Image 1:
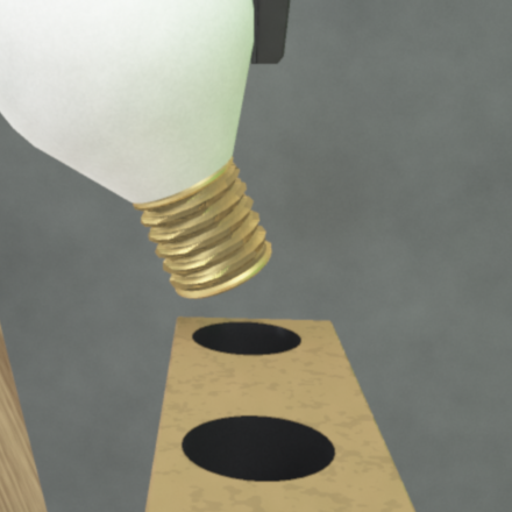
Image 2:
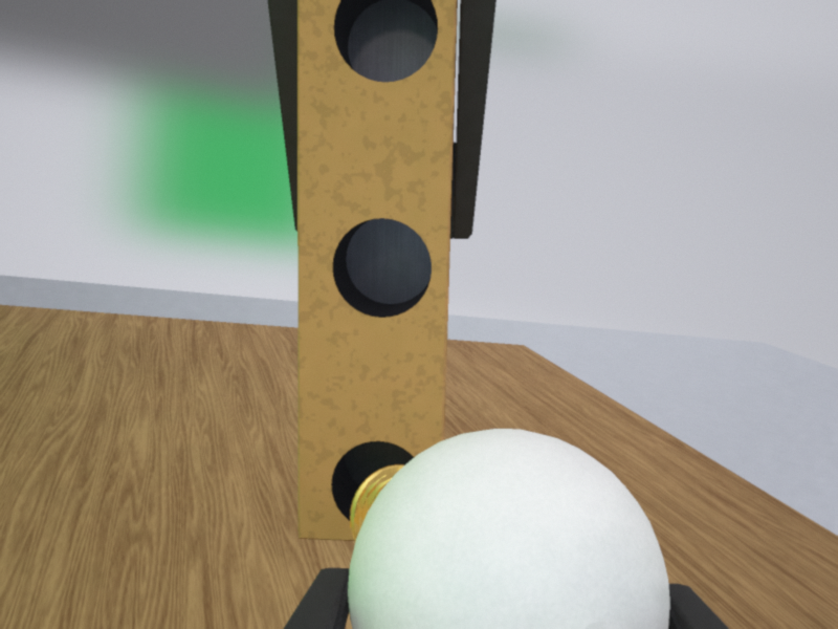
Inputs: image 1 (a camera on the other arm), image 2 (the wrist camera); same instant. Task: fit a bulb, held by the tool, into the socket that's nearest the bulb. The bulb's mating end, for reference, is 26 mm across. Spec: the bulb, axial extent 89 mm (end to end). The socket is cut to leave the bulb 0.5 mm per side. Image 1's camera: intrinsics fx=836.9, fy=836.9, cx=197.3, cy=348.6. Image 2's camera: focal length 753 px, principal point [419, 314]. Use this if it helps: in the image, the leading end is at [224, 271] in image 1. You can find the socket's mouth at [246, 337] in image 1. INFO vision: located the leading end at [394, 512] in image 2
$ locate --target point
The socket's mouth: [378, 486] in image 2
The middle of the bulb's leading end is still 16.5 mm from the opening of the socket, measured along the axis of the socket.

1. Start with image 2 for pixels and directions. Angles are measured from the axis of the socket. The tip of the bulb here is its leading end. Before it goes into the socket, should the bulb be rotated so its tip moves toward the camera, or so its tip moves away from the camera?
It should be rotated so its tip moves toward the camera.
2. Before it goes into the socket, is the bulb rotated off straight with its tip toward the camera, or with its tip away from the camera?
It's rotated with its tip away from the camera.
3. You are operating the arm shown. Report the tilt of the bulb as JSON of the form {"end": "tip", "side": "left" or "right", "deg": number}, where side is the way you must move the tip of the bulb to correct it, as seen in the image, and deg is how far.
{"end": "tip", "side": "right", "deg": 22}
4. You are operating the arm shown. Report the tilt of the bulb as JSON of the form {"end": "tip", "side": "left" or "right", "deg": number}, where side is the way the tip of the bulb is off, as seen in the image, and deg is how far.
{"end": "tip", "side": "left", "deg": 22}
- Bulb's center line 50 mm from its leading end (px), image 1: [134, 73]
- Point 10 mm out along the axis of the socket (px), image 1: [248, 298]
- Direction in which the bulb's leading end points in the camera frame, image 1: [0.40, 0.81, 0.44]
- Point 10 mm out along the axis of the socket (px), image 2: [374, 500]
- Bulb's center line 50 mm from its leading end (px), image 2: [481, 570]
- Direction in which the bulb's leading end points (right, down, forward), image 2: [-0.37, 0.01, 0.93]
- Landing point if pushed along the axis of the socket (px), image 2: [399, 488]
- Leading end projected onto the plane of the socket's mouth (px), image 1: [222, 336]
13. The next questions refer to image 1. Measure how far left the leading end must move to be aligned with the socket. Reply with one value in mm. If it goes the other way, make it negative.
-6.0
